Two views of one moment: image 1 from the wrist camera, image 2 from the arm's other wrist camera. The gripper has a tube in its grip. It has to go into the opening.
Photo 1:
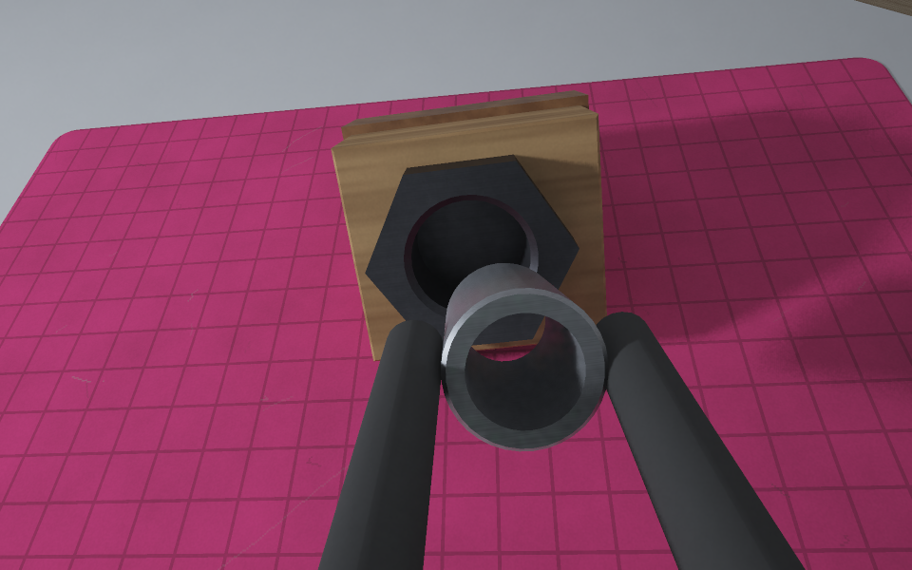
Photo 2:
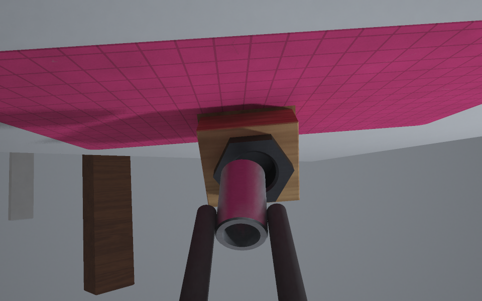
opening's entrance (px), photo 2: (253, 173)
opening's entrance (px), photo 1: (470, 261)
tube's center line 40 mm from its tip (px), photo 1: (519, 359)
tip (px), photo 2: (243, 176)
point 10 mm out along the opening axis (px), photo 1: (470, 273)
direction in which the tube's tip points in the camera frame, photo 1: [0.00, -0.13, 0.99]
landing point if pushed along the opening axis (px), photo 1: (500, 291)
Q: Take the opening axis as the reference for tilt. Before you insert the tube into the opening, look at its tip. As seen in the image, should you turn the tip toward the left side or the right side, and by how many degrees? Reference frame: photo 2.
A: The left side, 2.6 degrees
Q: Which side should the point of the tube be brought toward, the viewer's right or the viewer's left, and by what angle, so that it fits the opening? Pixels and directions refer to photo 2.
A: The viewer's left, 2.6°
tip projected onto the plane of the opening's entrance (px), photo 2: (242, 162)
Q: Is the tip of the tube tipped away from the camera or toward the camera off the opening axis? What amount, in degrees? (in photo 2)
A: toward, 13.5°
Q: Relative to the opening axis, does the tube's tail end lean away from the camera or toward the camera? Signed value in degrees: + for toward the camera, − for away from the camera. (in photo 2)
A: -13.5
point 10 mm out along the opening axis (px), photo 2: (254, 180)
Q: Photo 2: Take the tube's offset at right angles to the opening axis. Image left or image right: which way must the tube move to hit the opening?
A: Image right
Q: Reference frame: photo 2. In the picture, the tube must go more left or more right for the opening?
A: More right
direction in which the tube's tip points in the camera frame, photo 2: [0.02, -0.62, 0.78]
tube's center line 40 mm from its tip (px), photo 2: (241, 222)
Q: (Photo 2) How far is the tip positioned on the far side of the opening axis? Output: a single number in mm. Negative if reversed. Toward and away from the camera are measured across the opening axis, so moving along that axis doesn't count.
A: -10.1
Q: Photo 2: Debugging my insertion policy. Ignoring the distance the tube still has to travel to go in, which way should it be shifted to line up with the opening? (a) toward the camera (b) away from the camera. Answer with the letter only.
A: b
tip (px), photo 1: (503, 320)
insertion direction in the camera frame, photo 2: [-0.01, -0.42, 0.91]
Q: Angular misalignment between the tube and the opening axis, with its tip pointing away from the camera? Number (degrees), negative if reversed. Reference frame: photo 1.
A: 13.6
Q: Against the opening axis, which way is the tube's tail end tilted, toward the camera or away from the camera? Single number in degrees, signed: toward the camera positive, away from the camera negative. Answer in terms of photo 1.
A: 13.6
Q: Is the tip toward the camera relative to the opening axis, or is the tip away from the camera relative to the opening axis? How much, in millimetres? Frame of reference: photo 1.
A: away, 9.9 mm
